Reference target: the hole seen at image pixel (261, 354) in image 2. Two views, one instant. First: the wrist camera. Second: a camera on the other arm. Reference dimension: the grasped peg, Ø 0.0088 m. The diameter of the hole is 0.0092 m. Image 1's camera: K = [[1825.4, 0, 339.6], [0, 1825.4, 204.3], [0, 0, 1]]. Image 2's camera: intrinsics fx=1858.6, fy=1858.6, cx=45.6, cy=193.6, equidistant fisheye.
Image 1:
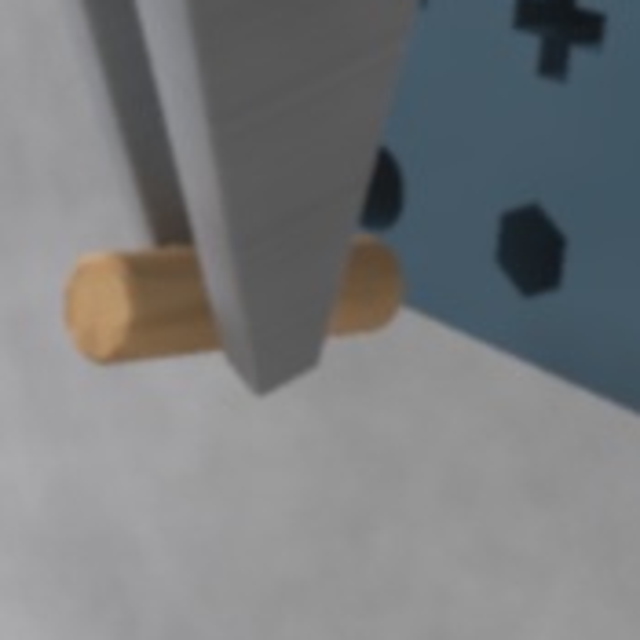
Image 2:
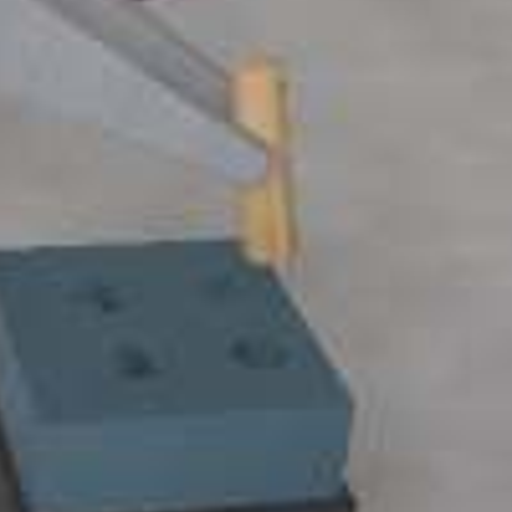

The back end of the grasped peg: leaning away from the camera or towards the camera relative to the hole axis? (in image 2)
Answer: Away
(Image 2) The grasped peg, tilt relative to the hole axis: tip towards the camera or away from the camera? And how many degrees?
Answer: Towards, 3°
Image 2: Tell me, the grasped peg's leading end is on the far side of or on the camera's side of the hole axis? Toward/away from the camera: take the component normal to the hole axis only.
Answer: Far side
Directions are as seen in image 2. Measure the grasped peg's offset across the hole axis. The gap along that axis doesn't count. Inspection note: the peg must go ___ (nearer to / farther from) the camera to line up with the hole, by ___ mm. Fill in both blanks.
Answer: Nearer to, 12.9 mm
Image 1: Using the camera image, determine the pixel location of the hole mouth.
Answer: [372, 187]
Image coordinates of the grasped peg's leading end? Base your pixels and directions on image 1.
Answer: [370, 283]
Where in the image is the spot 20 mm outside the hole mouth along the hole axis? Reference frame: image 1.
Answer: [213, 216]
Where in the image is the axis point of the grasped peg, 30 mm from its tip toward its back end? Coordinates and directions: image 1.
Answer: [129, 306]
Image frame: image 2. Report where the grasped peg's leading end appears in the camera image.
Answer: [271, 256]
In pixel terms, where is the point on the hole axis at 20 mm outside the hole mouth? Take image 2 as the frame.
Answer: [275, 244]
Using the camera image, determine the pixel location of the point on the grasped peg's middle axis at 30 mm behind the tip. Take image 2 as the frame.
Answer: [257, 83]
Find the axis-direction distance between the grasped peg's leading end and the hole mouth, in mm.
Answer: 11.1 mm
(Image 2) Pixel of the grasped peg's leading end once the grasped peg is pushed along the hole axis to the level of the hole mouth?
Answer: [263, 315]
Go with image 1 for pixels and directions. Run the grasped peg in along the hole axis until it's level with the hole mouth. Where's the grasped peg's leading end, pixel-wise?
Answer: [455, 264]
